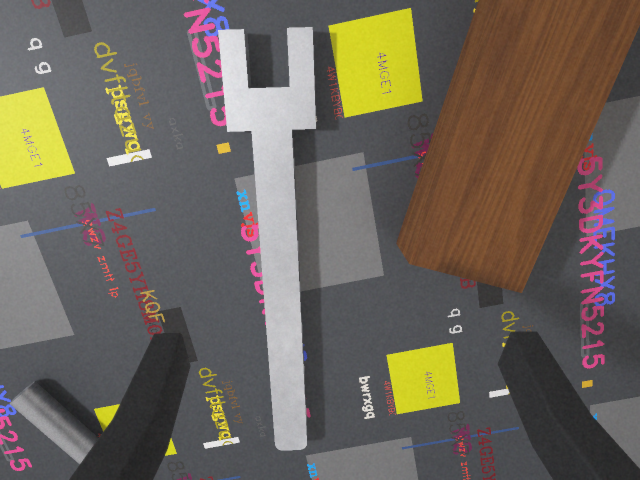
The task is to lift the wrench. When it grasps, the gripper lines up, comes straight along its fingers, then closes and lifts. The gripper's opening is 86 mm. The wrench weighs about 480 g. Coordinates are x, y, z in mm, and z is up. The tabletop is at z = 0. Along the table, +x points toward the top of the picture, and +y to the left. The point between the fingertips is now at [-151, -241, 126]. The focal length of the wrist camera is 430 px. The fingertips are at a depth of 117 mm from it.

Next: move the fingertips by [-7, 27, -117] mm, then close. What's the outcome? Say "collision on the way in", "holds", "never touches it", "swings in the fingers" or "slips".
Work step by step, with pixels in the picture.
Open fingertips: [197, 245] and [358, 245]
Their height above the table: 9 mm
Way in: clear.
The fingers overlap it by 5 mm from their tips.
Width at the pads: 19 mm
Once gripped, the pads press on it head-on.
Weight: about 480 g
Center of mass: [279, 247]
The pads can hold that.
Answer: holds
